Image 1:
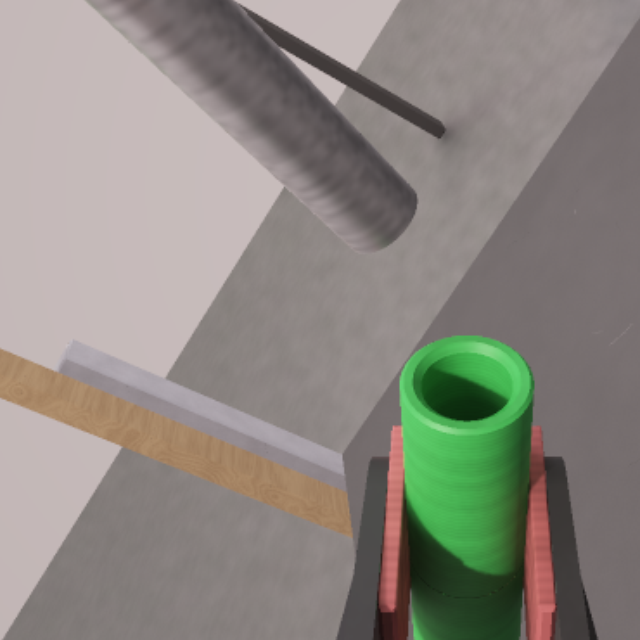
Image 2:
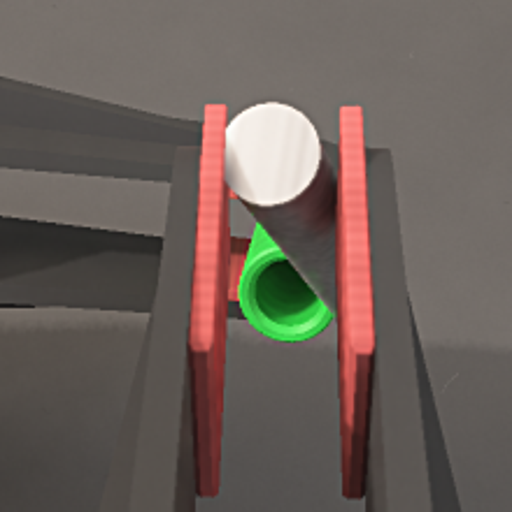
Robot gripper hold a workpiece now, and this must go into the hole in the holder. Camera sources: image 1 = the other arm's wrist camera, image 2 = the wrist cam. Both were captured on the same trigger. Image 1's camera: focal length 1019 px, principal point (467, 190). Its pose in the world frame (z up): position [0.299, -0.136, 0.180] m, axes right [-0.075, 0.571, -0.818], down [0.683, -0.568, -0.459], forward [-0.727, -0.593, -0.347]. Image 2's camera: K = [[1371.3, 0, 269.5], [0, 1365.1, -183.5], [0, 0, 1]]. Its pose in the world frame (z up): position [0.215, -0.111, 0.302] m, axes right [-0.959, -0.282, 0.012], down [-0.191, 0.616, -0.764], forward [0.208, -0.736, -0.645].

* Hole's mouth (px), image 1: (467, 379)
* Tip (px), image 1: (382, 218)
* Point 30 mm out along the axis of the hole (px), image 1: (467, 122)
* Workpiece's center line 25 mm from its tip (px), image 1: (206, 44)
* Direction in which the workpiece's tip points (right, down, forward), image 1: [0.53, 0.59, 0.60]
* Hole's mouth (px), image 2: (288, 295)
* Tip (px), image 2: (355, 287)
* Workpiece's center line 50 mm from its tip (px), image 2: (292, 189)
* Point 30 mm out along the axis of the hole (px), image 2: (264, 411)
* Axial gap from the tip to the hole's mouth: 13.5 mm
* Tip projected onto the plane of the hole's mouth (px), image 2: (359, 244)
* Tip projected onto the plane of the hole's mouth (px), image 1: (388, 319)

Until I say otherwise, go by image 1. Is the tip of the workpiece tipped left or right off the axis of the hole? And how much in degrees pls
Right, 33°

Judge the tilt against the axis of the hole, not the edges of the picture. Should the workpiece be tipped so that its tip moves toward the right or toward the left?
Its tip should move toward the left.

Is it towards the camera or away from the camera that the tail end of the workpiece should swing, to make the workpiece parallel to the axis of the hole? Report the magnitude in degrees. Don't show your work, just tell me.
Away, 7°

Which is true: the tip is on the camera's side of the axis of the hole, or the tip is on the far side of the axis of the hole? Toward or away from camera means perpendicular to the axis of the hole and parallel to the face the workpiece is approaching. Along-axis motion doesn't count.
Far side

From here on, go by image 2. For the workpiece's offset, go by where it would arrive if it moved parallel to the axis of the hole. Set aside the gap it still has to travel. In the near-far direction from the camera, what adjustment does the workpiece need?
Move it farther from the camera.
